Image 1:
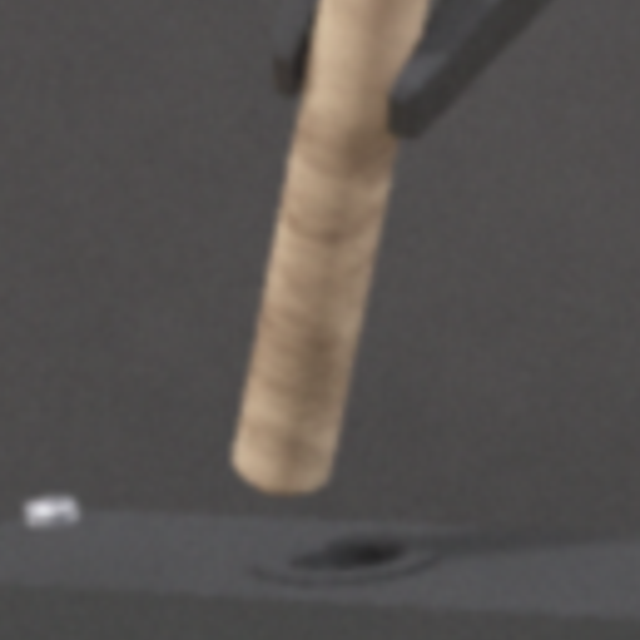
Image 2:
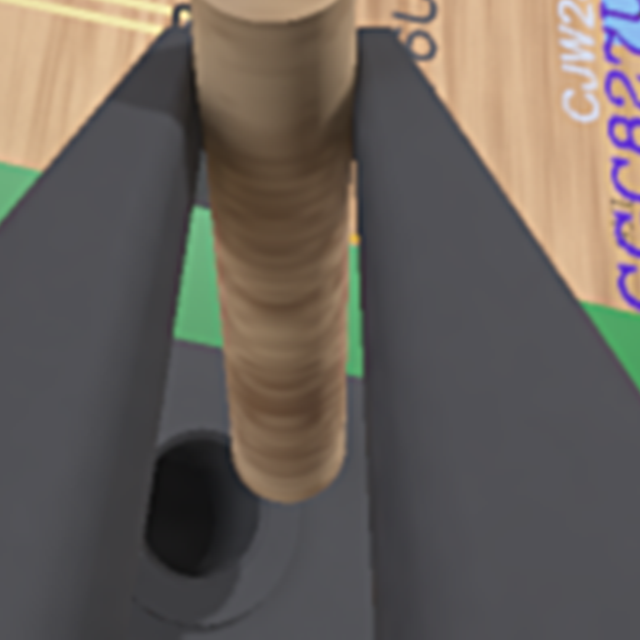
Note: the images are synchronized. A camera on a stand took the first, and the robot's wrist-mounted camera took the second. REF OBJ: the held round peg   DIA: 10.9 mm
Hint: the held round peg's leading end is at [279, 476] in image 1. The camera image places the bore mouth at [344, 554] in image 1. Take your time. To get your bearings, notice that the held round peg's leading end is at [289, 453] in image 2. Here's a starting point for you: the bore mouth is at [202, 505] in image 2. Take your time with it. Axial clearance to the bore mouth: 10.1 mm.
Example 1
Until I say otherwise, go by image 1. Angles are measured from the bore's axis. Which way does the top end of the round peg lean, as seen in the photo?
Right

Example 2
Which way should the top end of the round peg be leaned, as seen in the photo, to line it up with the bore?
Left

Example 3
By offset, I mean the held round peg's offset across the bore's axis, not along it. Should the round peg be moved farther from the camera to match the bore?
Yes

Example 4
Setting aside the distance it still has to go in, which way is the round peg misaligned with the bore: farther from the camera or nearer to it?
Nearer

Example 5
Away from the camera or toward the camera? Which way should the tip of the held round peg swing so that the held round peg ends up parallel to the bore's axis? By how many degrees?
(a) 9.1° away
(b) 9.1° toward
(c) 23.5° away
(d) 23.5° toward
d
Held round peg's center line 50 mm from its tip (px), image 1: [353, 103]
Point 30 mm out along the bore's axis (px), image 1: [324, 297]
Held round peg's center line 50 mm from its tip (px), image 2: [278, 151]
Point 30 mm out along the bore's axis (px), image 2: [307, 467]
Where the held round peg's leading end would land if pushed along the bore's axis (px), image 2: [255, 466]
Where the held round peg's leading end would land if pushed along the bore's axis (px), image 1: [286, 562]
